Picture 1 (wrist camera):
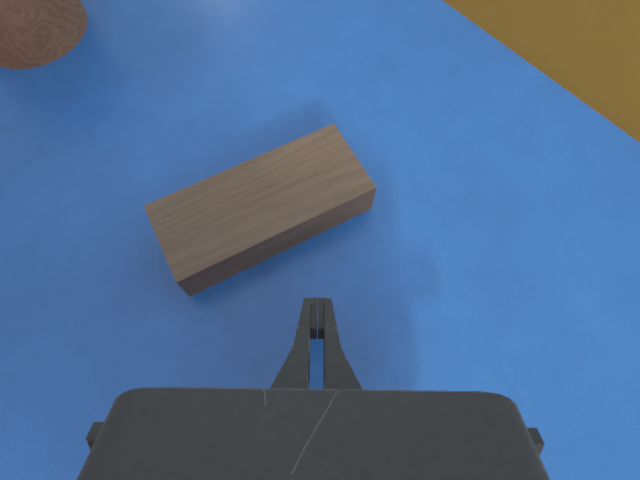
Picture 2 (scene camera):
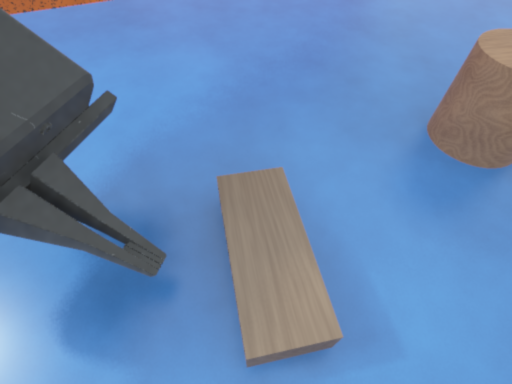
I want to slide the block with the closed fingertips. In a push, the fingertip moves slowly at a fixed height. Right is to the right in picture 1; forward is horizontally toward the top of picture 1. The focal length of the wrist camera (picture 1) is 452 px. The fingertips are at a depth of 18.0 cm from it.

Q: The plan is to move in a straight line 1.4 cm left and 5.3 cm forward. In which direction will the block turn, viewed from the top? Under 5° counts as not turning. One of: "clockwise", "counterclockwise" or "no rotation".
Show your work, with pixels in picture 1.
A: The push goes from (317, 302) to (285, 187).
In picture 1, it goes mostly up.
The center of mass is at (263, 207). Projected to the push's height, it's at (262, 201).
The push's line passes right of the center of mass.
Pushing up, right of the center of mass, turns it counterclockwise.
Answer: counterclockwise
